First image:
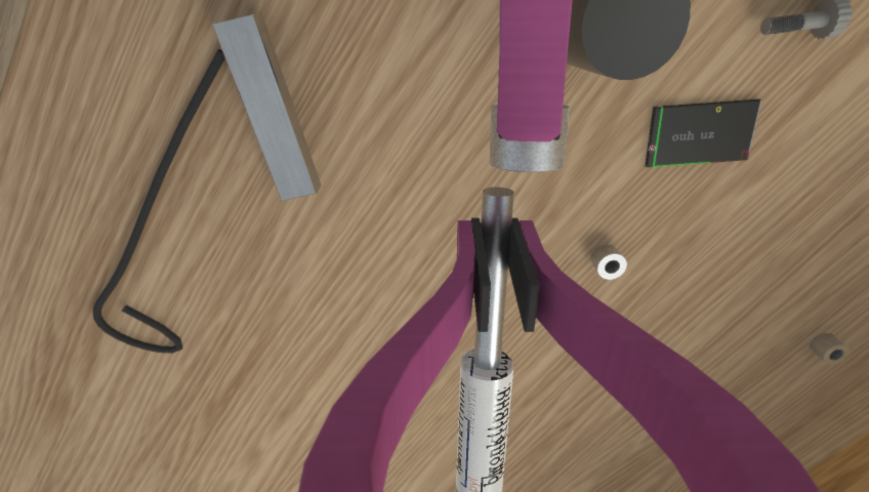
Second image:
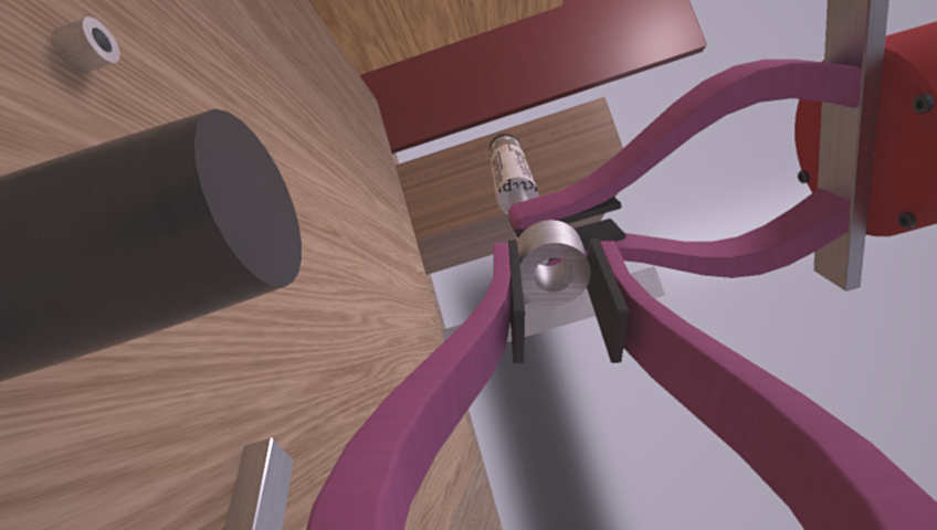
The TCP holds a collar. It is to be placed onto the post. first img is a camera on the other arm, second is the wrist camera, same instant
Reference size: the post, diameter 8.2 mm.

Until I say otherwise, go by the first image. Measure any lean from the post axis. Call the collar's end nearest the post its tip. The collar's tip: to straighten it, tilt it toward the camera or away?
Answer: Away, by 2.4°.
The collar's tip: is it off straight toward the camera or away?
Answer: Toward, by 2.4°.
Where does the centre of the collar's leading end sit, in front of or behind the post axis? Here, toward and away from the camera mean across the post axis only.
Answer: In front
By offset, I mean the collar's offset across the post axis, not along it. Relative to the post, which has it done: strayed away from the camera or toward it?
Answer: toward
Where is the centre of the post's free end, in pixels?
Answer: x=498, y=191
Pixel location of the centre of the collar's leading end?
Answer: x=526, y=164
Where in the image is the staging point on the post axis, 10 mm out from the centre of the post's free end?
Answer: x=500, y=153
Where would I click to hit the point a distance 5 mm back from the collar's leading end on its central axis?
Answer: x=527, y=143
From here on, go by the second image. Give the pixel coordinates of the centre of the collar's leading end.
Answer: x=548, y=250
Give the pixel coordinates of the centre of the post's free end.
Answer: x=534, y=259
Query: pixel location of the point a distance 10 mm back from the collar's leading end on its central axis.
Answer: x=552, y=268
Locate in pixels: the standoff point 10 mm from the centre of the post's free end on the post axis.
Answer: x=538, y=275
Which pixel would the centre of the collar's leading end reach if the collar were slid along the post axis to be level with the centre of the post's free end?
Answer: x=544, y=238
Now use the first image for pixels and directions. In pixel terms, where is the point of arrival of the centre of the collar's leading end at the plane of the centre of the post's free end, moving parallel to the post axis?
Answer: x=523, y=196
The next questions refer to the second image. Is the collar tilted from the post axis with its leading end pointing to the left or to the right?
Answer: Right
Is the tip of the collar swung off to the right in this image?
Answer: Yes.
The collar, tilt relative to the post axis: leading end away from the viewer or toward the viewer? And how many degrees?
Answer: Toward, 1.0°
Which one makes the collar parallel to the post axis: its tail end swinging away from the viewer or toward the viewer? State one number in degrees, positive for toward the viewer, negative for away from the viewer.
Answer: +1.0
